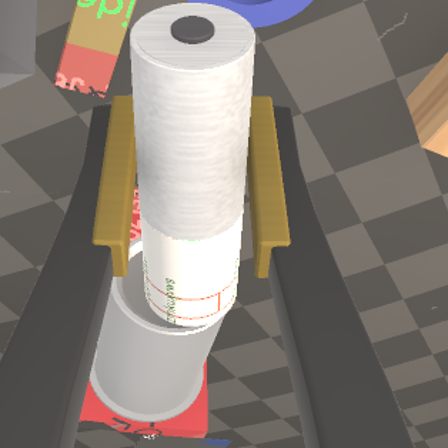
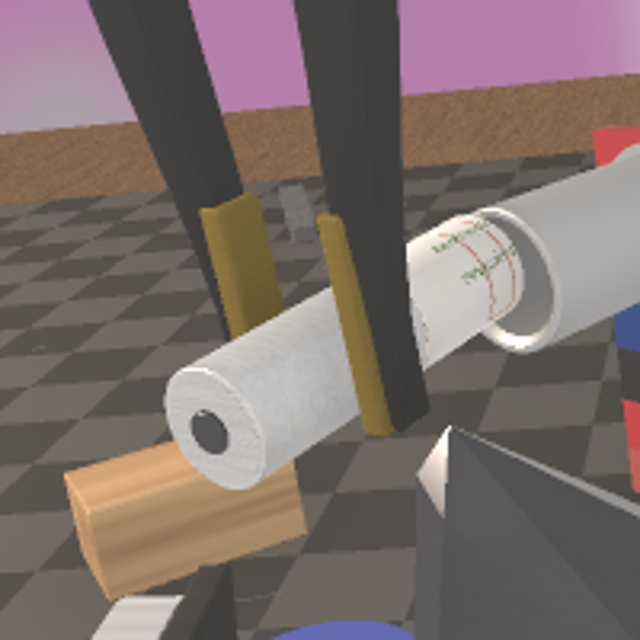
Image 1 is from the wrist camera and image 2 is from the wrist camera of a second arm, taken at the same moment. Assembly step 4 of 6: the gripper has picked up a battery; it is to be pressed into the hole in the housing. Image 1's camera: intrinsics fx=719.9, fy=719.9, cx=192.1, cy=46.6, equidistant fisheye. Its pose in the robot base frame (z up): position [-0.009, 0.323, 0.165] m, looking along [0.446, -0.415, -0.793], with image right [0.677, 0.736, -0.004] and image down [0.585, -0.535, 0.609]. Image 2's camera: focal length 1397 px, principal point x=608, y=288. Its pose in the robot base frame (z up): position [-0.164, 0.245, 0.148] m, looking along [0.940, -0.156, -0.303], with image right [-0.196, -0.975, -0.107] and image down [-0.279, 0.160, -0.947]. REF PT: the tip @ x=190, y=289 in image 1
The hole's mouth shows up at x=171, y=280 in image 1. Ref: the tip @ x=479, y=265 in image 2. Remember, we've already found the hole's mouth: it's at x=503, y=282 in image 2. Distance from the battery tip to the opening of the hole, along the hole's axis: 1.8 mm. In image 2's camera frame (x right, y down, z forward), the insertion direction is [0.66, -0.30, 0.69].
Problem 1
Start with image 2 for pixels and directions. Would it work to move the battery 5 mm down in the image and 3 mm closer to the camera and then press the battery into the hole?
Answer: No. Swing the battery's rear end 7 degrees up in the image and 8 degrees farther from the camera, pivoting on its tip. Then make that move, and push it straight in.
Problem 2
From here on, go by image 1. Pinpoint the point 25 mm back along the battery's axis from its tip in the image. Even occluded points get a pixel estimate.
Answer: x=191, y=217
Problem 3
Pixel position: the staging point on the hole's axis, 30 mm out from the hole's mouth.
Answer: x=194, y=200
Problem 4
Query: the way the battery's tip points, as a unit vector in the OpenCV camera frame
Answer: [-0.01, 0.83, 0.56]
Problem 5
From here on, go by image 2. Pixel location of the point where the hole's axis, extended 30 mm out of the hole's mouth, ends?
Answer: x=383, y=332
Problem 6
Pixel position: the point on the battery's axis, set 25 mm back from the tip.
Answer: x=397, y=316
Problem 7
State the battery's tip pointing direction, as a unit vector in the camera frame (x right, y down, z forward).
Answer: [0.51, -0.37, 0.77]
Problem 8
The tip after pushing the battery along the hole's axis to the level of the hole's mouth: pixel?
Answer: x=486, y=263
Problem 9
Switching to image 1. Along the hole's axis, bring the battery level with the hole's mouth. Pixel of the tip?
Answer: x=189, y=294
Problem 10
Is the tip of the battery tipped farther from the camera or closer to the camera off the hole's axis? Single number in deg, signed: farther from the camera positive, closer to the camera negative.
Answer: -1
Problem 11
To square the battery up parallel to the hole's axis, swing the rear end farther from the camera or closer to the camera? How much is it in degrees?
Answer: 1 degree closer
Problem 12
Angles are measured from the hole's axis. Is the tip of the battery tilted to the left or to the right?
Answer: The tip is tilted to the right.
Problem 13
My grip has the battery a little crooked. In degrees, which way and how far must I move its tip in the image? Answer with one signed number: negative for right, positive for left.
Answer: 10°
